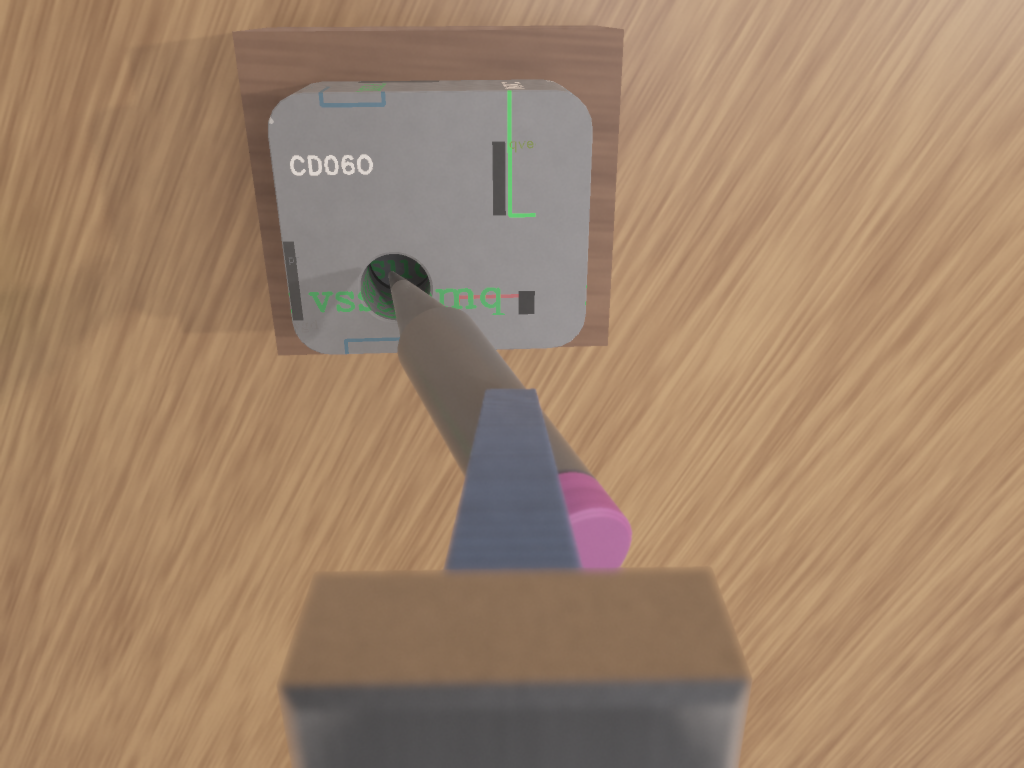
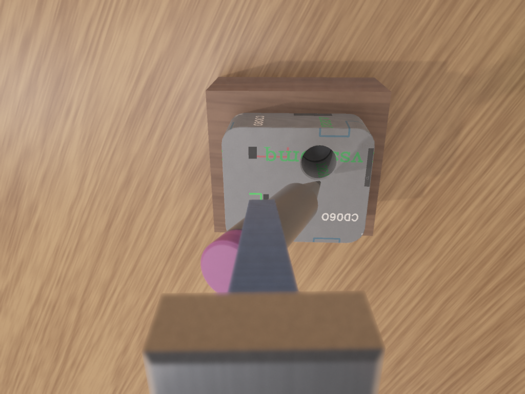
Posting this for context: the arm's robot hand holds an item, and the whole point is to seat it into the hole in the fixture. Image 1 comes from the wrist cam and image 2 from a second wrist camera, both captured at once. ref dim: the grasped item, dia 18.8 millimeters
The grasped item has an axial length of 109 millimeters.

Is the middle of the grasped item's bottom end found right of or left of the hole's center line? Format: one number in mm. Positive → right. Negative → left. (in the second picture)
-1.9
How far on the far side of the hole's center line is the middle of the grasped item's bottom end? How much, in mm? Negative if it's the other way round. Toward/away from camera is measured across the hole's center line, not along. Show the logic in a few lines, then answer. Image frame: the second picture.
The second picture: leading end at x=319, y=182, hole at x=318, y=162
The first picture: leading end at x=391, y=274, hole at x=395, y=288
Let g be the gap along the axis, d the offset away from the second picture's camera, and s the offset to the right in the second picture
s ≈ -1.9 mm
In the second picture it looks 10.3 mm out along the axis: 0.36 g + 0.93 d + 0.01 s = 10.3
In the first picture it looks -3.3 mm out along the axis: 0.33 g - 0.84 d + 0.44 s = -3.3
Solving: g = 10.5 mm, d = 7.0 mm
So: 7.0
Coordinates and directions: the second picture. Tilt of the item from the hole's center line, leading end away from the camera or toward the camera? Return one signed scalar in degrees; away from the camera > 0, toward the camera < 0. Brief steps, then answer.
Leading end at x=319, y=182
50 mm back along its center line: x=289, y=211
If it were straight, that would be at x=327, y=229
The difference has a component of 21.3 px toward the camera
At about 2.09 px/mm, that's 21.3 / 2.09 = 10.2 mm
Its back end leans asin(10.2 / 50) = 12° that way, so its leading end points away from the camera
So: 12
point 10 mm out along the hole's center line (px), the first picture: x=392, y=300
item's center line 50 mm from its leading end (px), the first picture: x=455, y=370
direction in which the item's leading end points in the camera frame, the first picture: [-0.39, -0.51, 0.77]
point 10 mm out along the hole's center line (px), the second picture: x=320, y=169
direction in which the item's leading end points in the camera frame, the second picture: [0.37, -0.27, 0.89]
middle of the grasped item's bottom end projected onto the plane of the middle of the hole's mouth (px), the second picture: x=317, y=174
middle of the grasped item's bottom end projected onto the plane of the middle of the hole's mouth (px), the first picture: x=394, y=262
